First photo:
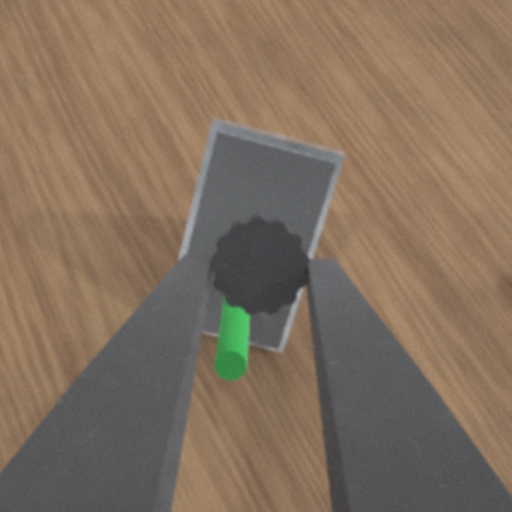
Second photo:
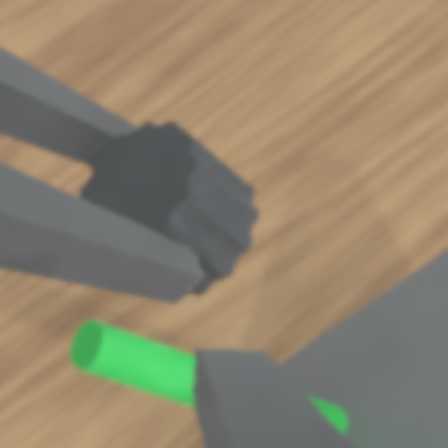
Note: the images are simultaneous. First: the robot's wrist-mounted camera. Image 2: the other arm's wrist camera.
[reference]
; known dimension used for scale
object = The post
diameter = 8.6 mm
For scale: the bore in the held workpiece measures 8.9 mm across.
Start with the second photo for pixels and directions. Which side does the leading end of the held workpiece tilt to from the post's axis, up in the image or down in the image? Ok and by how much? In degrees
down, 11.3 degrees
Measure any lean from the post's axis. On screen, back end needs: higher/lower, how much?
Lower, 11.3°
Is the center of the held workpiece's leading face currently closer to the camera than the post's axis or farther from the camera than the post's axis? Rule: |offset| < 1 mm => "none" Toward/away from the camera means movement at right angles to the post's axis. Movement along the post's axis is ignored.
closer
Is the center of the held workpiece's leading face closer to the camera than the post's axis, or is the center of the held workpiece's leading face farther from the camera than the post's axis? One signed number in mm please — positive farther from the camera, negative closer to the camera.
-22.7
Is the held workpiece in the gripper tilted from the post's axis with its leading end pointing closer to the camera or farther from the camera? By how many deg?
farther, 8.3 degrees
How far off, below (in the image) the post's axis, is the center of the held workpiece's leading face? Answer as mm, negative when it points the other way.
-22.5
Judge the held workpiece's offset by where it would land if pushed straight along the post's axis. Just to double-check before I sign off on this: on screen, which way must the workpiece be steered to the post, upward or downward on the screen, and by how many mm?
Downward, 22.5 mm
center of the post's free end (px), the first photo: [230, 365]
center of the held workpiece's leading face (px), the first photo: [259, 258]
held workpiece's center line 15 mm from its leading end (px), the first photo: [259, 266]
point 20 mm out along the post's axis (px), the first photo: [226, 407]
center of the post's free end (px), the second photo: [86, 344]
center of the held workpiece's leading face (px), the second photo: [198, 235]
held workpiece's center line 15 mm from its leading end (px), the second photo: [139, 189]
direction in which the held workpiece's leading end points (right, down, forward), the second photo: [0.66, 0.41, 0.63]
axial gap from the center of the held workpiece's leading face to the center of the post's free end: 3.2 mm
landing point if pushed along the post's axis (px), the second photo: [213, 241]
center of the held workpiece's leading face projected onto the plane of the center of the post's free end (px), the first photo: [259, 254]
